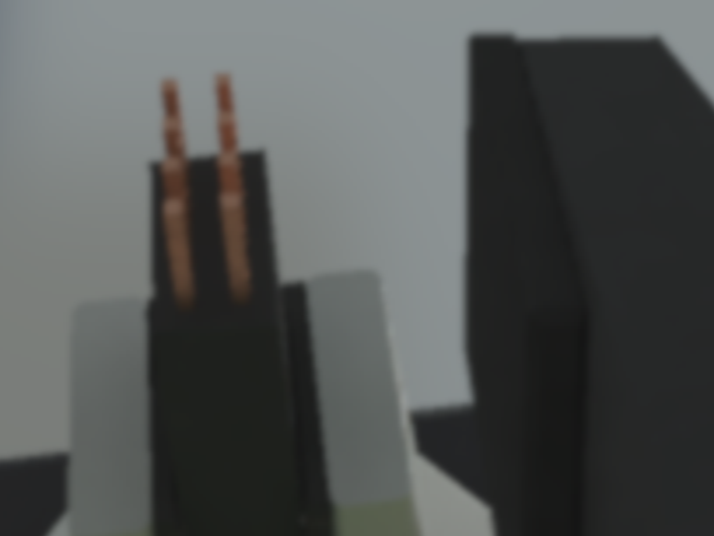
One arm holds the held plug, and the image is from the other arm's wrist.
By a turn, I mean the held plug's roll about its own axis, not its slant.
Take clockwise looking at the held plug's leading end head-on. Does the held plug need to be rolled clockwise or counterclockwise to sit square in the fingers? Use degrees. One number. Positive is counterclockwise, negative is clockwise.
1
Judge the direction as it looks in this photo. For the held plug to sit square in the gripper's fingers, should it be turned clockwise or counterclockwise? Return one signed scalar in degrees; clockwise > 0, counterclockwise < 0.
-1
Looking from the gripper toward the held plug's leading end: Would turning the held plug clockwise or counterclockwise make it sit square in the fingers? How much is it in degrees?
clockwise, 1 deg
